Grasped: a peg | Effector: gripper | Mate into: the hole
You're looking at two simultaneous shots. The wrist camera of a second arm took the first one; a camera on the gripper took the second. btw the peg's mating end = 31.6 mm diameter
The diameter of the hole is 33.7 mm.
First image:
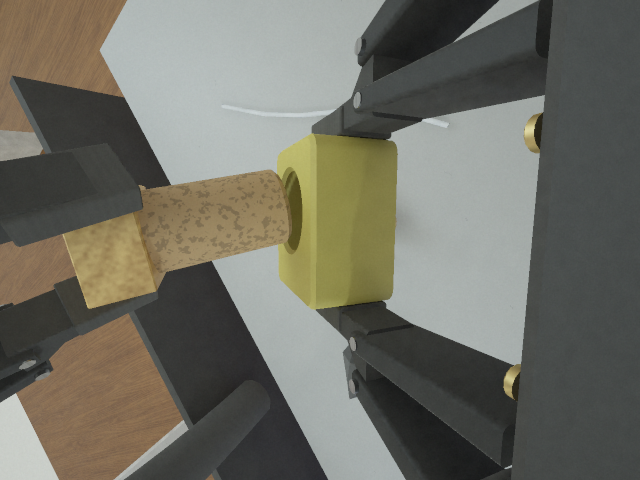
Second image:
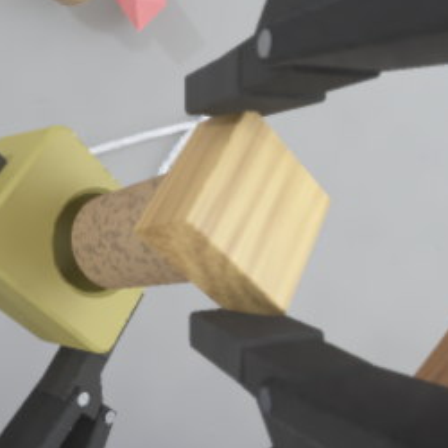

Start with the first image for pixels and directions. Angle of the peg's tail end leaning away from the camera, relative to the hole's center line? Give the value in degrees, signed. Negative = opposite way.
1
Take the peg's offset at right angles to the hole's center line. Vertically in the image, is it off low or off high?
High
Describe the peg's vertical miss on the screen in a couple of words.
Too far up
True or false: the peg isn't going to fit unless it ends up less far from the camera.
True
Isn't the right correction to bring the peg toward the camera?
Yes
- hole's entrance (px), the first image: (289, 211)
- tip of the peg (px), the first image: (281, 205)
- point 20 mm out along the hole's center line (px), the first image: (241, 211)
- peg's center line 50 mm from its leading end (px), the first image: (154, 231)
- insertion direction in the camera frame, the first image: [0.93, -0.04, 0.36]
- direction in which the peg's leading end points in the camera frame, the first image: [0.92, -0.23, 0.32]
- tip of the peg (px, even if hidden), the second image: (112, 242)
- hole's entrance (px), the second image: (99, 243)
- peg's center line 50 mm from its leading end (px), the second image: (209, 221)
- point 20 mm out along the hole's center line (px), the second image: (140, 243)
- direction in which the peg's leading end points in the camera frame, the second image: [-0.66, 0.10, 0.75]
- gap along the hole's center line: 2.8 mm
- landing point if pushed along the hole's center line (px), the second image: (106, 242)
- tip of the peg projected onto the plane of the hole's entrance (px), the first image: (287, 205)
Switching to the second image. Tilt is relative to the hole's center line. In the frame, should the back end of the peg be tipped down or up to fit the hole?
down
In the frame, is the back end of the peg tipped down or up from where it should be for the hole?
up
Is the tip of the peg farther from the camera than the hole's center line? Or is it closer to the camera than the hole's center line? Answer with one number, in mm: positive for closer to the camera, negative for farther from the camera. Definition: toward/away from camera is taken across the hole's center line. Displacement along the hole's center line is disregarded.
-3.2
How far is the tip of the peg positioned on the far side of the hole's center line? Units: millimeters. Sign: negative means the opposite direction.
3.2
